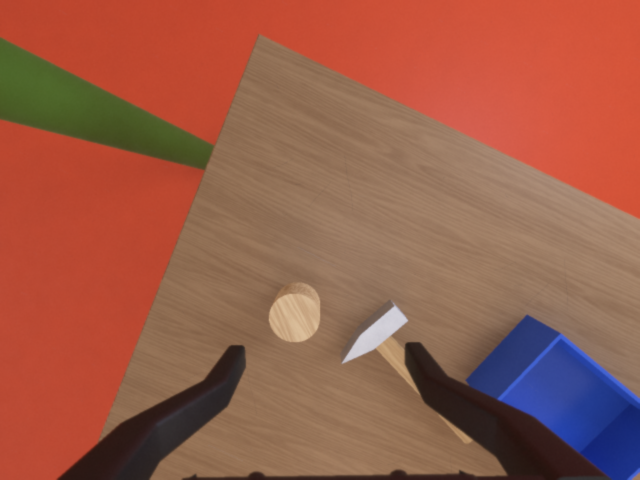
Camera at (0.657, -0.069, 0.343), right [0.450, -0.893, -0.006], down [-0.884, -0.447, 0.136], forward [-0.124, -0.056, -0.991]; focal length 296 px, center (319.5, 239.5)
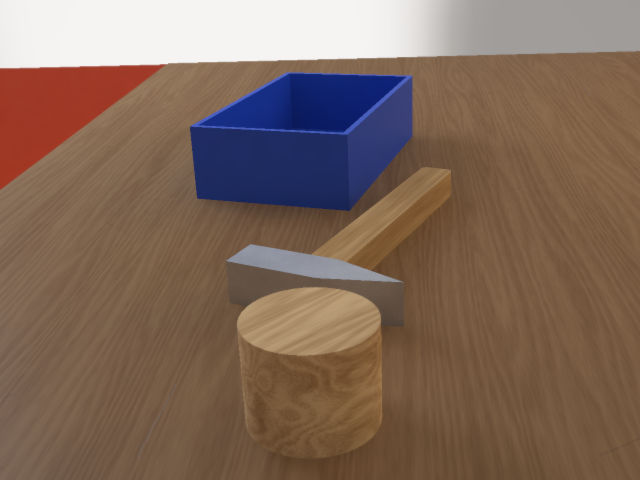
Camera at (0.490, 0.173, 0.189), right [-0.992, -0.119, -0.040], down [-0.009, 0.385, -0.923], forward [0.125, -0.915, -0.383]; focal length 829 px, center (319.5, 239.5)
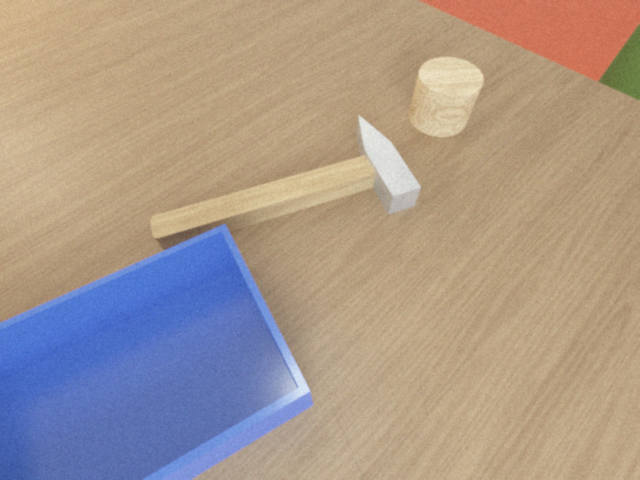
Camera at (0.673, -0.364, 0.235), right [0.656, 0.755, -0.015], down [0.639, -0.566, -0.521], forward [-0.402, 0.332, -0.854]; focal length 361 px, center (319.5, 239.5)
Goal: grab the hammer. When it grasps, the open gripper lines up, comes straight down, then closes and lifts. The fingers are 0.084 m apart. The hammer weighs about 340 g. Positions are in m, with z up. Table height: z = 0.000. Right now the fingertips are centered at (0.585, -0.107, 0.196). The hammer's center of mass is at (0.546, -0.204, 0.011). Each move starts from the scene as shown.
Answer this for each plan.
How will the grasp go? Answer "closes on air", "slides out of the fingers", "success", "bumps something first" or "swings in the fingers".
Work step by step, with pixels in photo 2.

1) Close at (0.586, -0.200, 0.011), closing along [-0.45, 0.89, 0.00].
Open fingertips: (215, 249) and (257, 314)
Their height above the table: 0.011 m
Way in: clear.
The fingers overlap it by 0.012 m from their tips.
They meet a corner or a slope.
That's too steep for friction to hold.
Answer: slides out of the fingers

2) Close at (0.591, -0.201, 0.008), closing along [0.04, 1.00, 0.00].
Open fingertips: (201, 322) and (245, 251)
Their height above the table: 0.008 m
Way in: clear.
The fingers overlap it by 0.015 m from their tips.
They meet a corner or a slope.
That's too steep for friction to hold.
Answer: slides out of the fingers
